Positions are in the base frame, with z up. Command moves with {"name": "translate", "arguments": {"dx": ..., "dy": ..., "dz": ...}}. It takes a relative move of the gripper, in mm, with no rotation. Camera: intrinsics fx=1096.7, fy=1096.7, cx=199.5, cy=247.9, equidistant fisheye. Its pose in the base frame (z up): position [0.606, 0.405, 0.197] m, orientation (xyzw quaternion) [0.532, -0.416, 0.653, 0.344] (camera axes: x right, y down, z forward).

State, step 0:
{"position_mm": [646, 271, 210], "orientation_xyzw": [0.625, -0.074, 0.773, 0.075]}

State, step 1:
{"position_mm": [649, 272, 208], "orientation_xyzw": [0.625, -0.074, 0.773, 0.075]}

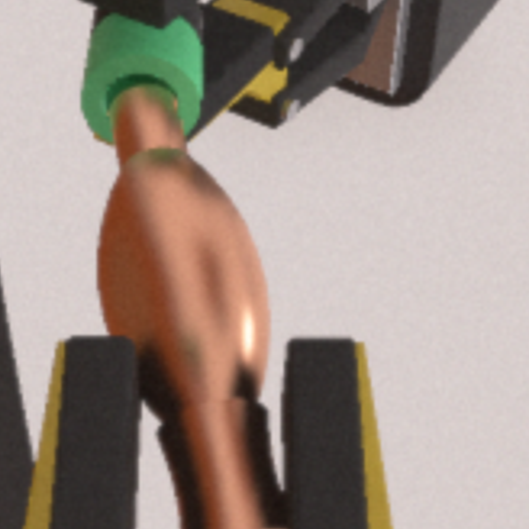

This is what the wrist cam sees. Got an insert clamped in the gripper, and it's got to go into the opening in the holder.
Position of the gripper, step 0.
[646, 271, 210]
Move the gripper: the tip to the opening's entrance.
{"name": "translate", "arguments": {"dx": 1, "dy": -1, "dz": 0}}
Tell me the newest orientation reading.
[0.625, -0.074, 0.773, 0.075]
